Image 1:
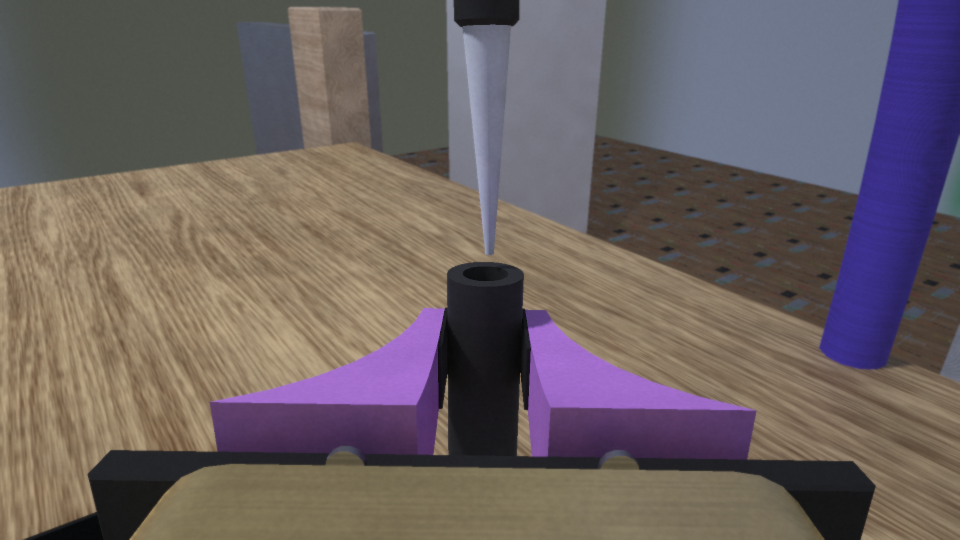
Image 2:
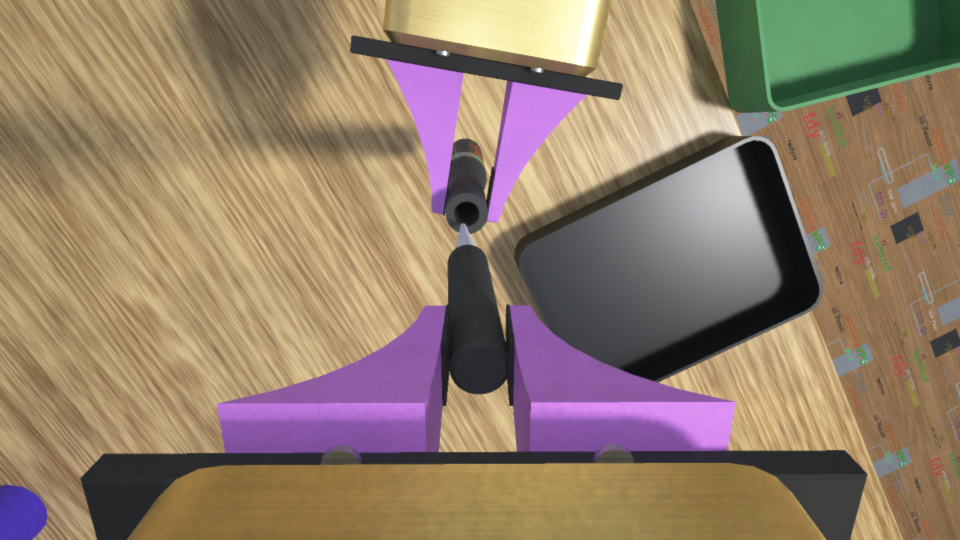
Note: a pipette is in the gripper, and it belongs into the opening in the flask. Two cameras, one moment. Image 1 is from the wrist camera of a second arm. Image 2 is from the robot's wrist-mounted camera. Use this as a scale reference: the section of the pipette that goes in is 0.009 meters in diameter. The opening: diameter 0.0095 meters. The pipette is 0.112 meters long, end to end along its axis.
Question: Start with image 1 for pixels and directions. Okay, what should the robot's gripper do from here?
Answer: Move the pipette 1 mm left and 4 mm closer to the camera. Then slide it straight in.

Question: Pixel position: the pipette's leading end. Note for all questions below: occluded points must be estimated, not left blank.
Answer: [489, 253]

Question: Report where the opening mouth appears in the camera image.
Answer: [485, 273]

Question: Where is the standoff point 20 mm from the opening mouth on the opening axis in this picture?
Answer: [487, 176]

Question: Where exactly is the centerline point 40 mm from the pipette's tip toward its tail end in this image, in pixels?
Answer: [487, 51]

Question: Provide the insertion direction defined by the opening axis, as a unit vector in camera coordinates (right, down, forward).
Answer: [-0.02, 0.94, 0.33]

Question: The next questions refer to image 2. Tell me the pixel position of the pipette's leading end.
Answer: [463, 225]

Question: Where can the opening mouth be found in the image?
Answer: [466, 213]

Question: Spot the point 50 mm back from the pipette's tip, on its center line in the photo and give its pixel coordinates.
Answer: [468, 268]

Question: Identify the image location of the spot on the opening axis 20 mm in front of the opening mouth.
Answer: [467, 227]

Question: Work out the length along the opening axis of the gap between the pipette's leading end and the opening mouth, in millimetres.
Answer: 3 mm

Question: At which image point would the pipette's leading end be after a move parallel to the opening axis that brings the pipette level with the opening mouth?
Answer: [463, 223]

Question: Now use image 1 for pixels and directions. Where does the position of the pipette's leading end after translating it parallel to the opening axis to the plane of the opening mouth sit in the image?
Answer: [489, 267]
